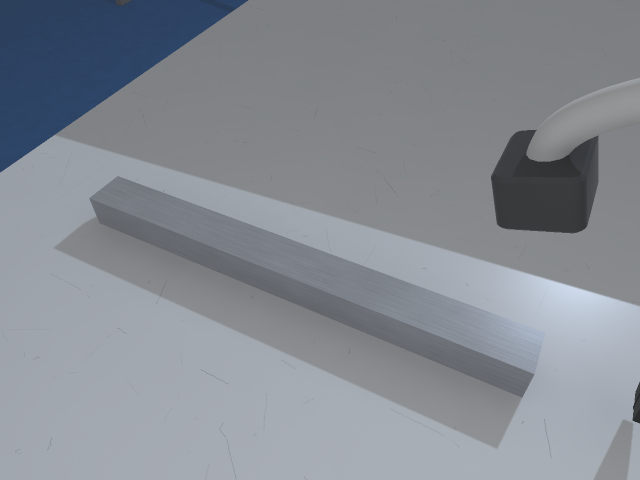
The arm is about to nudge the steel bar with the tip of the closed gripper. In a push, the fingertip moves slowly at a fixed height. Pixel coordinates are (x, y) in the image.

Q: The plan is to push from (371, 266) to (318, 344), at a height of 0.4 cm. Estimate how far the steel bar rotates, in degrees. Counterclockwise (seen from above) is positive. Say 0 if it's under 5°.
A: -23
